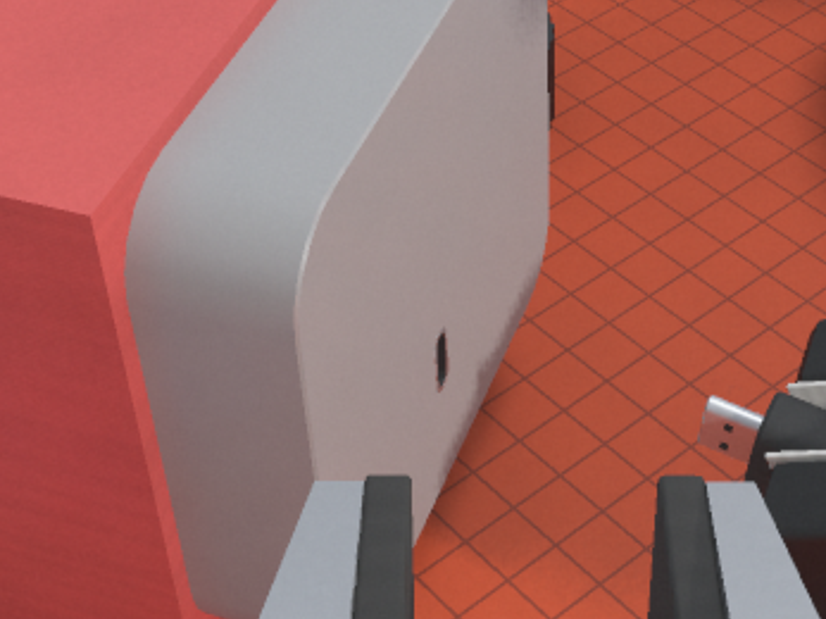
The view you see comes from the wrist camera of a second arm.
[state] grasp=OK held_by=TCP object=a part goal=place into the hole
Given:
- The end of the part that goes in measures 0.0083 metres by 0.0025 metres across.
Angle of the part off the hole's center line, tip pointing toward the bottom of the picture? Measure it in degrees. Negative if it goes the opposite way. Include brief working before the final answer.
Tip at (703, 418)
10 mm back along its center line: (782, 451)
If it were straight, that would be at (786, 438)
The difference has a component of 13.8 px toward the bottom of the picture
At about 8.53 px/mm, that's 13.8 / 8.53 = 1.6 mm
Its back end leans asin(1.6 / 10) = 9° that way, so its tip points toward the top of the picture
Final answer: -9
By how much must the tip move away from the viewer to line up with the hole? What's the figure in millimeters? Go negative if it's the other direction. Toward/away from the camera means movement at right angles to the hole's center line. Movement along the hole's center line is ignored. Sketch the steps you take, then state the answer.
Tip at (703, 418), hole at (441, 360)
Gap along the axis ≈ 34.3 mm
Pushed straight in, it lands at (435, 356)
Its miss has a component of 6.6 px toward the viewer
Scale that way ≈ 2.21 px/mm
Offset = 6.6 / 2.21 = 3.0 mm
Final answer: 3.0
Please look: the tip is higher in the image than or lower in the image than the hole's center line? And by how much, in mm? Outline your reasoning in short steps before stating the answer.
Tip at (703, 418), hole at (441, 360)
Gap along the axis ≈ 34.3 mm
Pushed straight in, it lands at (435, 356)
Its miss has a component of 2.5 px toward the top of the picture
Scale that way ≈ 8.04 px/mm
Offset = 2.5 / 8.04 = 0.3 mm
Final answer: Higher, 0.3 mm
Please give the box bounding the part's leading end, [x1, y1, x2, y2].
[696, 394, 711, 442]
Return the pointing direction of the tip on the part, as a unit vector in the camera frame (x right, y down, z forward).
[-0.90, -0.35, 0.25]
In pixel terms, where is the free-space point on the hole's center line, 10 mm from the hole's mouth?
(516, 377)
